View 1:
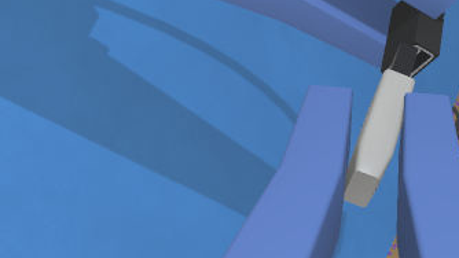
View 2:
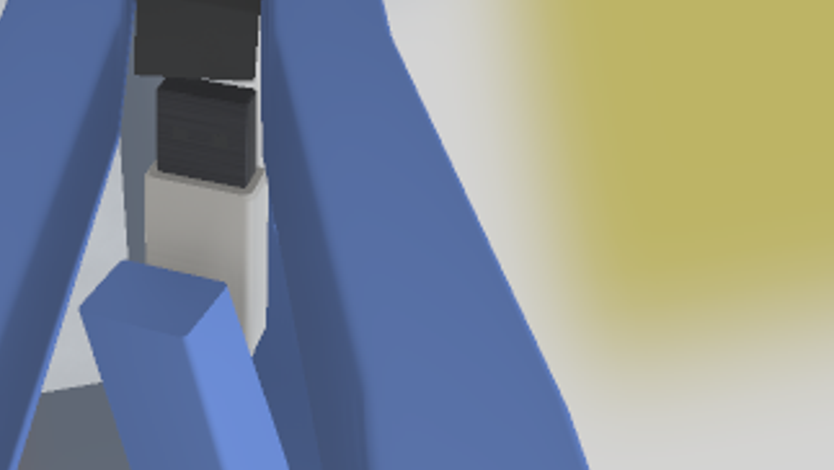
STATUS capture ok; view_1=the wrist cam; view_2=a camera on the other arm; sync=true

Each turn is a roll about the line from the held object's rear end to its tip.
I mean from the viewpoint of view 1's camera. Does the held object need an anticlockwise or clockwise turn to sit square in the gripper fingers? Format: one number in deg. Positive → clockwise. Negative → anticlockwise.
-14
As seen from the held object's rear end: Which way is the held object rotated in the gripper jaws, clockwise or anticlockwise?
clockwise
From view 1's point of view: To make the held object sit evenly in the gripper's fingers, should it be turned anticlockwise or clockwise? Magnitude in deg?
anticlockwise, 14°
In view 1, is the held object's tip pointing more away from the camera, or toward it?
away
